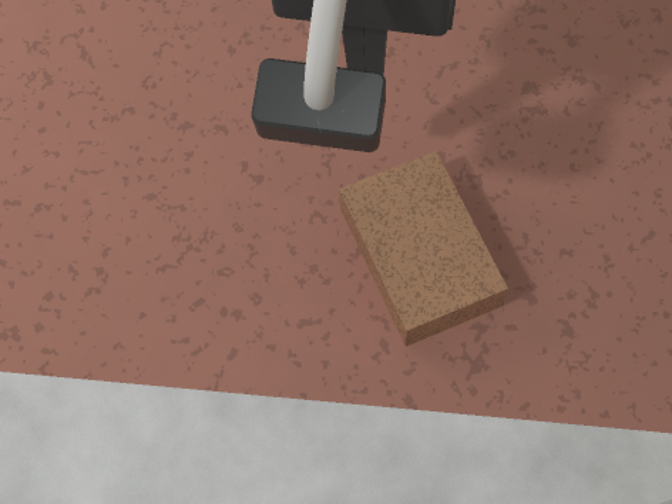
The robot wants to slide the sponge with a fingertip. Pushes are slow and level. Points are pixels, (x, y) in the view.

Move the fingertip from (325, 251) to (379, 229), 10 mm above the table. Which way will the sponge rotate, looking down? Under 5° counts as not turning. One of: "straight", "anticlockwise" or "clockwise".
clockwise
